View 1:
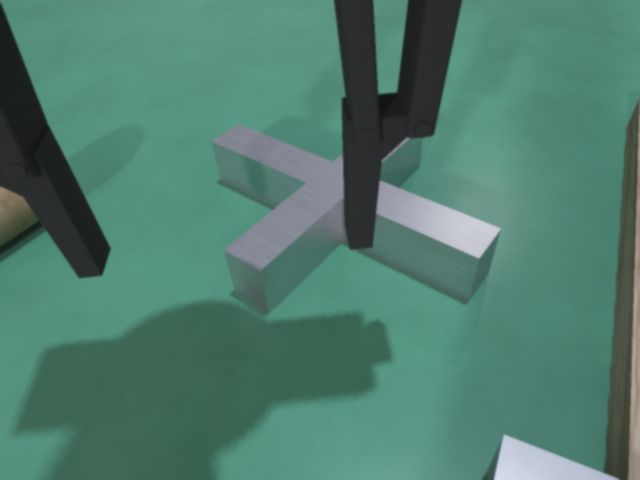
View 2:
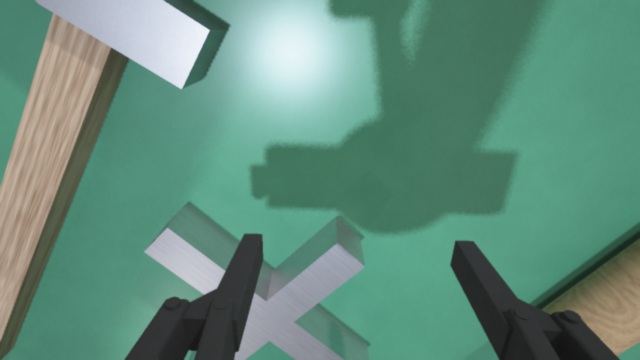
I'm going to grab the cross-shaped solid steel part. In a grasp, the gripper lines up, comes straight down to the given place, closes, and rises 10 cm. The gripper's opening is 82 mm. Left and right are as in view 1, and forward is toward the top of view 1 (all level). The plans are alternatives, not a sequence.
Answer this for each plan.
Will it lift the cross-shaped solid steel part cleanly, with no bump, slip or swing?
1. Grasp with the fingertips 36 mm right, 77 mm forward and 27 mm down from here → No.
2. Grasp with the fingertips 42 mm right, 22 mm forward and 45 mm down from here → No.
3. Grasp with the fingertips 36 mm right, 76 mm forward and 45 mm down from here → Yes.
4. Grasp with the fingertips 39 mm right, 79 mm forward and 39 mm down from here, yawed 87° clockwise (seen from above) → Yes.
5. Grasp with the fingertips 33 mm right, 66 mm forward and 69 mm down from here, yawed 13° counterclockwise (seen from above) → No.
